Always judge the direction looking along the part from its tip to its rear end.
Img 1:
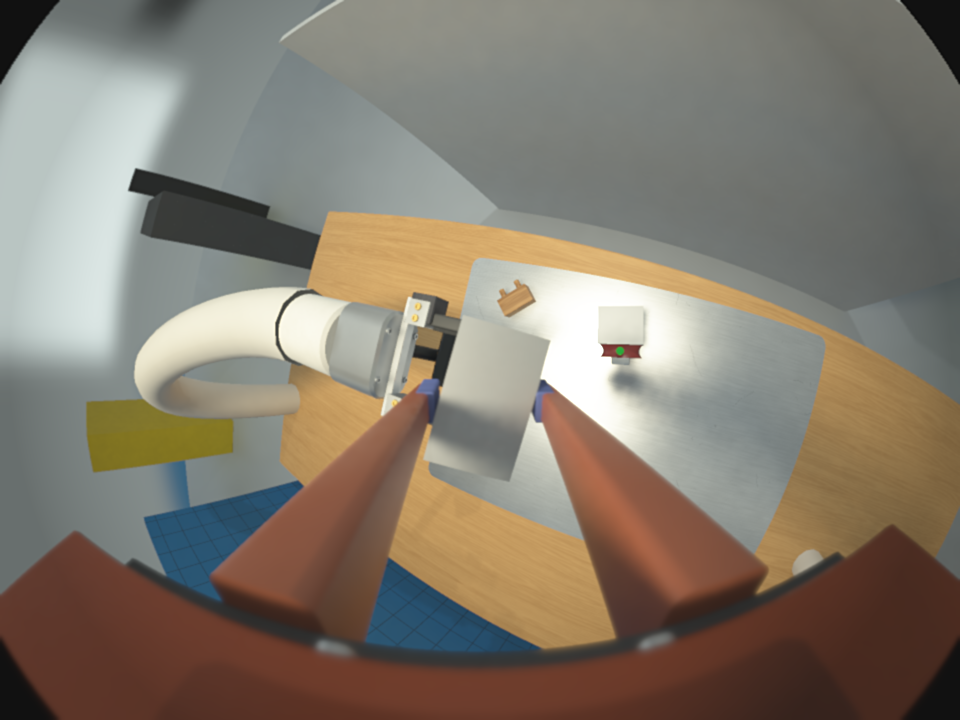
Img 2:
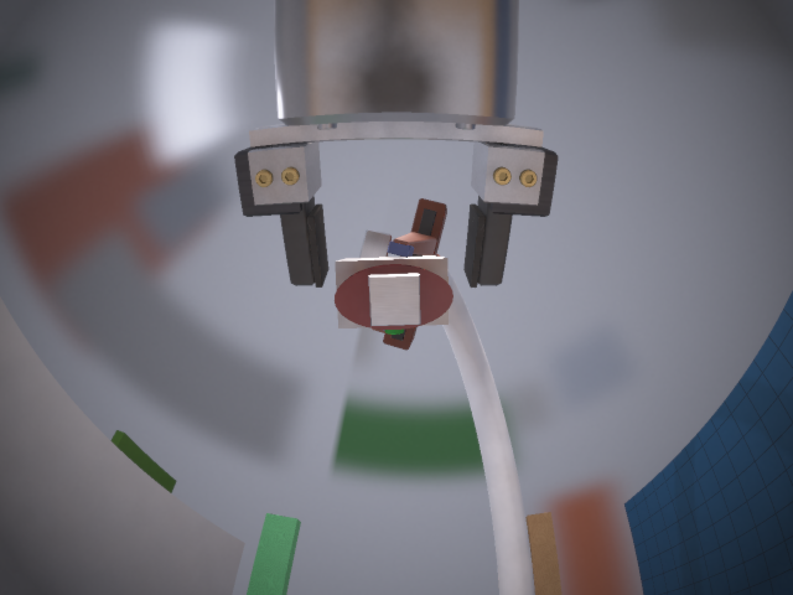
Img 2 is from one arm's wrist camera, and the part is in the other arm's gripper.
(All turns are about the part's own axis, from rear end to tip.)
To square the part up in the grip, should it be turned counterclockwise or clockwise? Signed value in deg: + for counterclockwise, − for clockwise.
-16
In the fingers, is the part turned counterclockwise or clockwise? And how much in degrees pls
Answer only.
16 deg counterclockwise
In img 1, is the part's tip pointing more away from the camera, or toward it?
away
